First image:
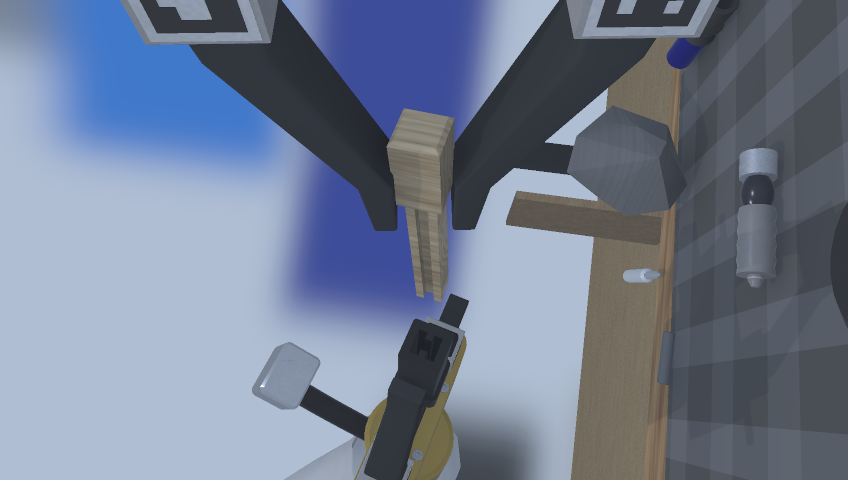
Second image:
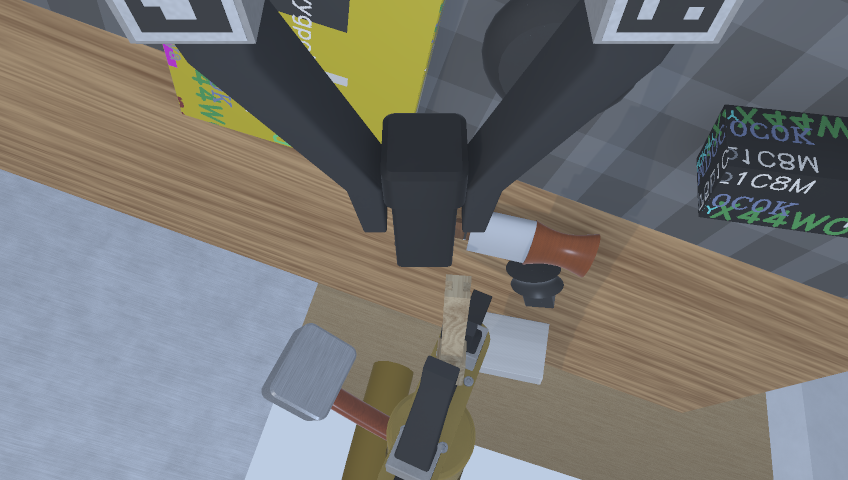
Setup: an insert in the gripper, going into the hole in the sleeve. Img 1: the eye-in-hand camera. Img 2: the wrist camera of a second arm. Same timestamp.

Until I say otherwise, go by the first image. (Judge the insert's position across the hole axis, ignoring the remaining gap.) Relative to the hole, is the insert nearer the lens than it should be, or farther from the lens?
Farther
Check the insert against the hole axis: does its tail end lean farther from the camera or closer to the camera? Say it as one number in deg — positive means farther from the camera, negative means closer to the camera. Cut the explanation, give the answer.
1
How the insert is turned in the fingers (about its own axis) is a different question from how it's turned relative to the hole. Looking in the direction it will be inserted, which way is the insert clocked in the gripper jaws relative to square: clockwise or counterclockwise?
Clockwise
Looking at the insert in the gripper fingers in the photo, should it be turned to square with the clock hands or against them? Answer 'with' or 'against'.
against
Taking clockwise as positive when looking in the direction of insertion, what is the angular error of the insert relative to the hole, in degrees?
-5°
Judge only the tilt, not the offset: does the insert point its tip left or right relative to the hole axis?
right
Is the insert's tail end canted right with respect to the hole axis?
no
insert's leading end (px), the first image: (432,288)
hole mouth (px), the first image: (426,345)
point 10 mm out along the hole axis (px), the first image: (428,334)
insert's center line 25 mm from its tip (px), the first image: (429,244)
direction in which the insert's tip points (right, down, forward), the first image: [0.05, 0.53, 0.85]
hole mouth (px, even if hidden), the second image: (424,242)
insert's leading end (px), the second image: (458,286)
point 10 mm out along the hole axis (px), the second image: (424,259)
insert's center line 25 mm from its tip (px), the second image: (454,323)
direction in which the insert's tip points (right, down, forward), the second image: [0.00, -0.57, -0.82]
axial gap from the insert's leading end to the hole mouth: 2.12 cm
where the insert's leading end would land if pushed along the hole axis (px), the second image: (462,253)
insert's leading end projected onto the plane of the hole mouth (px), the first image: (428,314)
